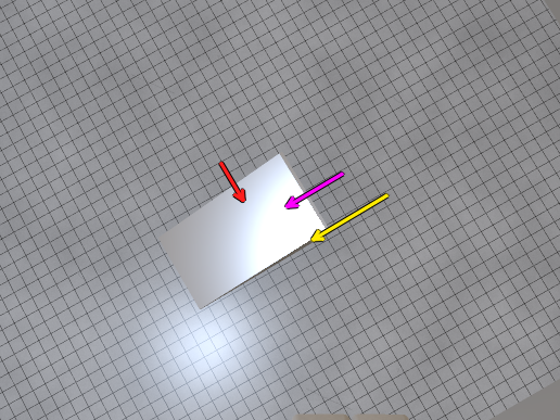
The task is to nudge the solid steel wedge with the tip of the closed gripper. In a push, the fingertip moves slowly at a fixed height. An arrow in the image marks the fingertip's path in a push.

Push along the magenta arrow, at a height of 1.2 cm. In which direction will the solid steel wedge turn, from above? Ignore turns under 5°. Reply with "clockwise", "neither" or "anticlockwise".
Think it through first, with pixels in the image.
The push goes from [342, 173] to [287, 206].
In the image, it goes mostly left.
The center of mass is at [258, 224].
The push's line passes through the center of mass.
Pushing left, through the center of mass, slides it with almost no turn.
Answer: neither
